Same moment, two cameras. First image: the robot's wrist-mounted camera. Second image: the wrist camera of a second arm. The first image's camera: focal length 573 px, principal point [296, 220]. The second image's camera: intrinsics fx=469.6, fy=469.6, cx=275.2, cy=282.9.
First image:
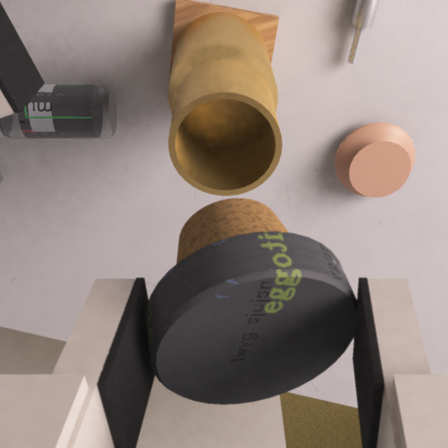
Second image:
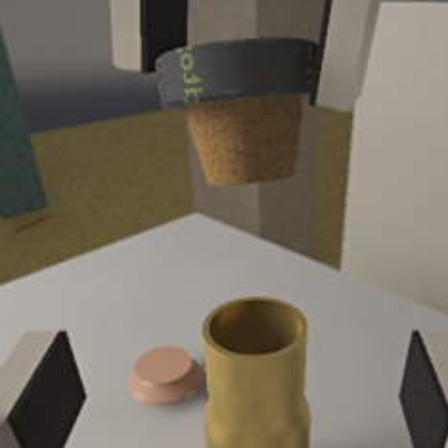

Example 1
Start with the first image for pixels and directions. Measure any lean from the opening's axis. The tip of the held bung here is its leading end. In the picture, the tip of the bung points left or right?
left

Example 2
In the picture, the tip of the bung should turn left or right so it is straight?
right

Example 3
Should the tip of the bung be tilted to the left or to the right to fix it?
The tip should be tilted to the right.

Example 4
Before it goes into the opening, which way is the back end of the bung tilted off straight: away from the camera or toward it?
The back end is tilted 11° away from the camera.
